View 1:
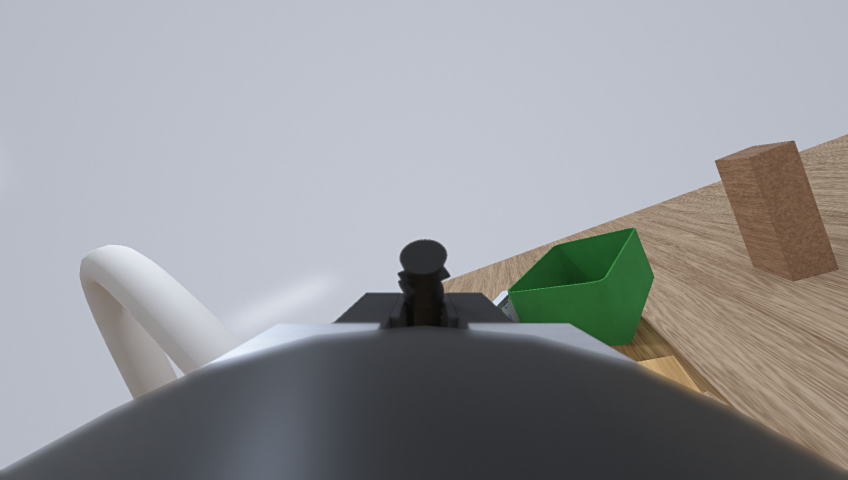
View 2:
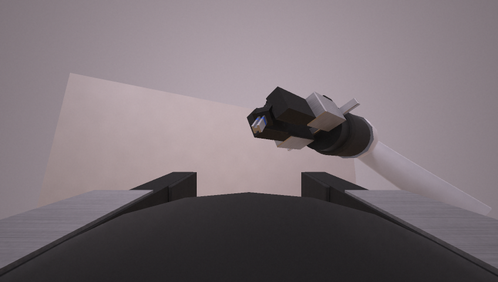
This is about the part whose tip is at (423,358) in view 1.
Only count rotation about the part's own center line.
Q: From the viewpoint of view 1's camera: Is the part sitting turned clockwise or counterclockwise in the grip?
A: Counterclockwise

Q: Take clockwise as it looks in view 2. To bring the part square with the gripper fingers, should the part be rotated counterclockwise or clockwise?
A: Counterclockwise

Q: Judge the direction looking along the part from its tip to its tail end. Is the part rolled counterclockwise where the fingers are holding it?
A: No

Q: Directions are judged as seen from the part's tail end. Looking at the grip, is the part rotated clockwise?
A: No

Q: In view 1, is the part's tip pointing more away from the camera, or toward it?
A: Away
